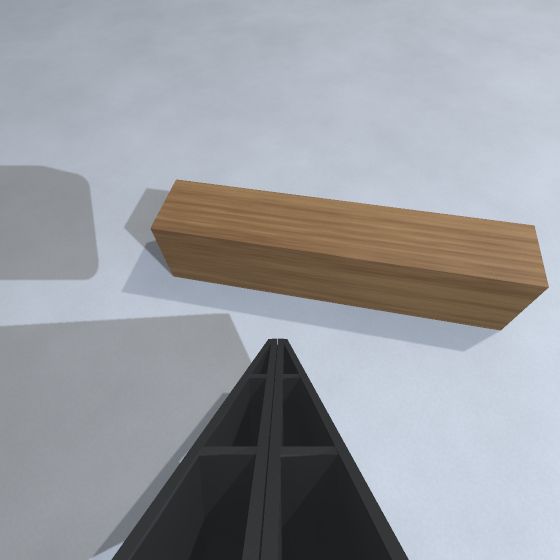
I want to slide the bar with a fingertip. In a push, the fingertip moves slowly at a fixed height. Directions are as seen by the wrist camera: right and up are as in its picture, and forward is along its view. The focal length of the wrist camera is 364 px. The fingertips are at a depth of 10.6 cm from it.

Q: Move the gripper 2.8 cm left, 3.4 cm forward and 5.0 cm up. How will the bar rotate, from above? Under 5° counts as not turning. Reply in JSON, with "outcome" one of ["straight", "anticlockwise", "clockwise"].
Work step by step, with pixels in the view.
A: The push goes from (278, 366) to (206, 214).
In the view, it goes mostly up.
The center of mass is at (335, 253). Projected to the push's height, it's at (336, 244).
The push's line passes left of the center of mass.
Pushing up, left of the center of mass, turns it clockwise.
Answer: {"outcome": "clockwise"}

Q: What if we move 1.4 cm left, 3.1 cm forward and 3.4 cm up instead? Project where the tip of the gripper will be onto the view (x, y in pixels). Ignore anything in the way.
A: (242, 256)

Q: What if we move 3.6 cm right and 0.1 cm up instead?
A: (400, 362)
